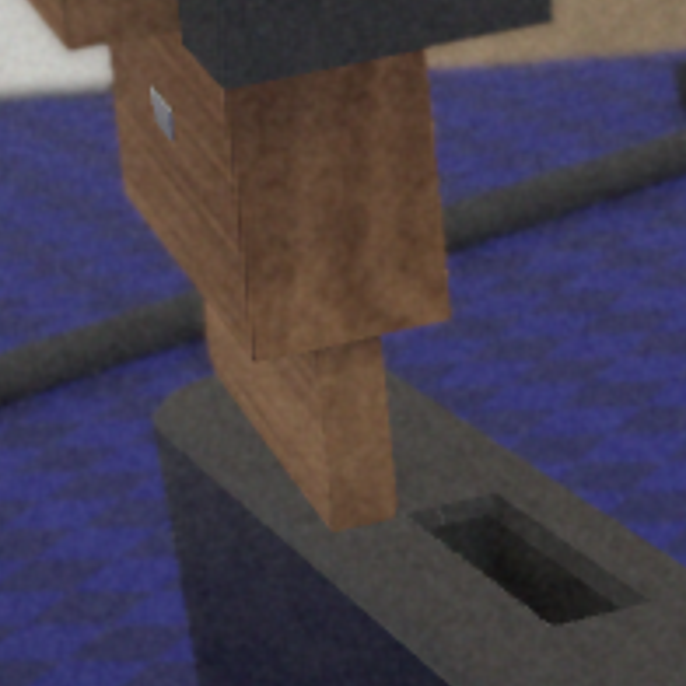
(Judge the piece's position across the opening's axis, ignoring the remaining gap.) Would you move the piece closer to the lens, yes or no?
Yes
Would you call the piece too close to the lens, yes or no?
No
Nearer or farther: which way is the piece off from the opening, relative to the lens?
Farther
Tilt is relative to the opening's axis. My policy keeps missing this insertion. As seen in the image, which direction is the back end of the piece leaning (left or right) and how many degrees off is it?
Right, 3 degrees
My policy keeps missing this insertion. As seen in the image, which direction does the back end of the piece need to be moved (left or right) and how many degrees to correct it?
Left, 3 degrees
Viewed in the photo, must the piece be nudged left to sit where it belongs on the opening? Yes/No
No
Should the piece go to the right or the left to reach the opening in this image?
The right
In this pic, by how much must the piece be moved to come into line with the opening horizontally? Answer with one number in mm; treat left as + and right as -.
-12.6 mm
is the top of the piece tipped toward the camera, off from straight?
yes
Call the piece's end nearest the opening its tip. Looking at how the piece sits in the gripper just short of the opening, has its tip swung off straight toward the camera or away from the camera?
Its tip has swung 11° away from the camera.
